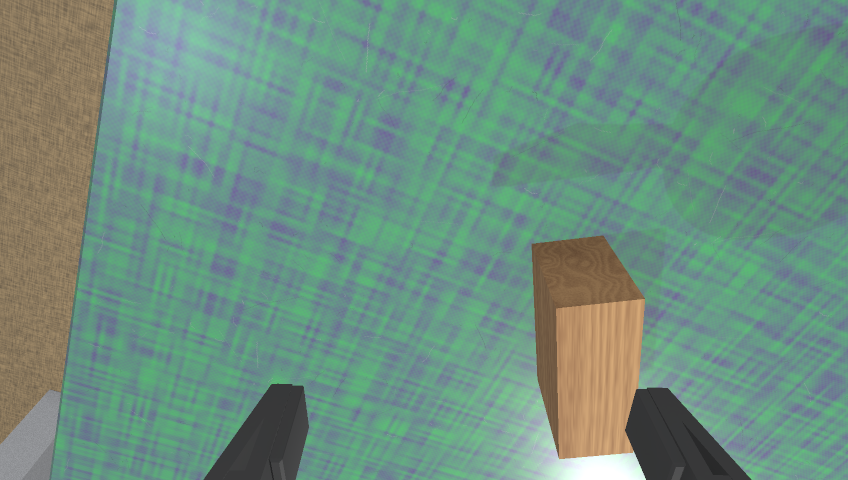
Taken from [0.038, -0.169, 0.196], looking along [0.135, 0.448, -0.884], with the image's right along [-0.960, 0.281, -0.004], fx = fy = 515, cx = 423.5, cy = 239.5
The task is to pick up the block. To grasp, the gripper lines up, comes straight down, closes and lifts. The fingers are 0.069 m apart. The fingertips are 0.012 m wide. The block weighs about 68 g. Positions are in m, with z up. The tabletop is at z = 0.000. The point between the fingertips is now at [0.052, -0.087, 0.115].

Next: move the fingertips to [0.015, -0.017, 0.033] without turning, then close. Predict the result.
It's held firmly, and lifts cleanly.

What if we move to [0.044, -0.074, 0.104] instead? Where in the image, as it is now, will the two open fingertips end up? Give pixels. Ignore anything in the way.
[368, 399] and [654, 402]
